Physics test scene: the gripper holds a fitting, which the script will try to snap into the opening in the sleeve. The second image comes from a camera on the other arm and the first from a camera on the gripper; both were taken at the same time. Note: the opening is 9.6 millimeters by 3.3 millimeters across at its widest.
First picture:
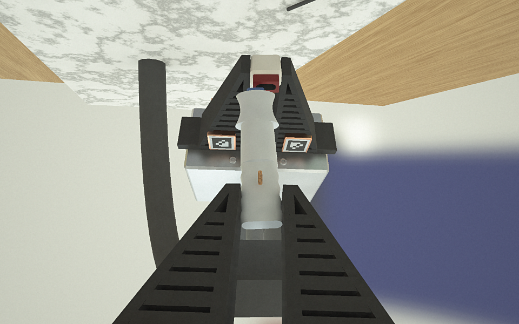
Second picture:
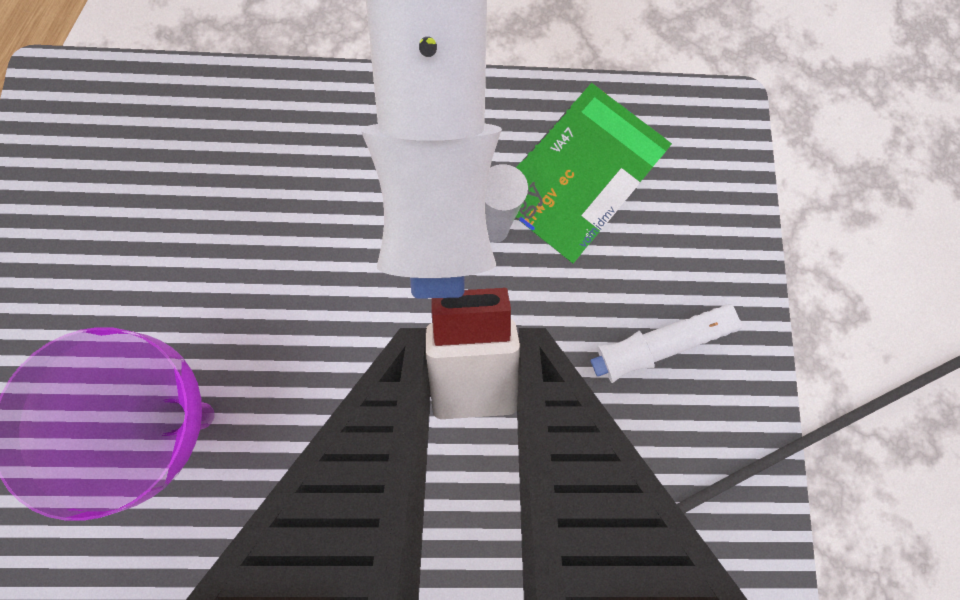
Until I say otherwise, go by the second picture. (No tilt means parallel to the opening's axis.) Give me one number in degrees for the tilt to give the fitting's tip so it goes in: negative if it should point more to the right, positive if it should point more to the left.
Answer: -2.2°

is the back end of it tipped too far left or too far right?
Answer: right

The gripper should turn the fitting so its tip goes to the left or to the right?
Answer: So the tip goes to the right.

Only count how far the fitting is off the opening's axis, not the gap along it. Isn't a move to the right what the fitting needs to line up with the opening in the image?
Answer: Yes

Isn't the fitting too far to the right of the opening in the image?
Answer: No
